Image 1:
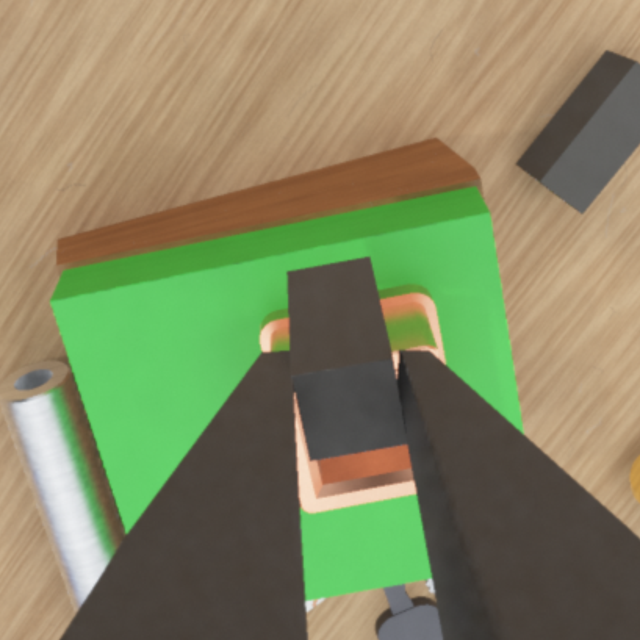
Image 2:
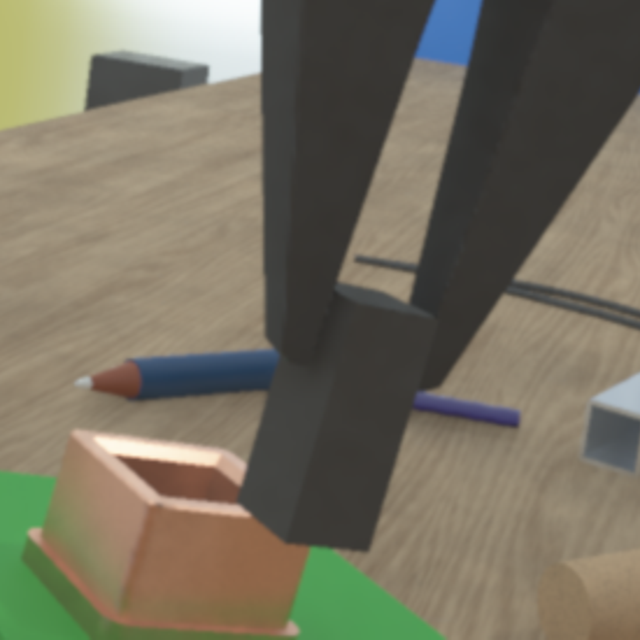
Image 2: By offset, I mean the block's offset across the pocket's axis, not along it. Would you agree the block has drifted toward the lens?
Yes

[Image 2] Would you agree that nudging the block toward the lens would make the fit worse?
Yes

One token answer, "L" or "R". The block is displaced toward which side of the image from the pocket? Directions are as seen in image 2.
R

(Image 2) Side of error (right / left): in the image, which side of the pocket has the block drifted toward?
Right
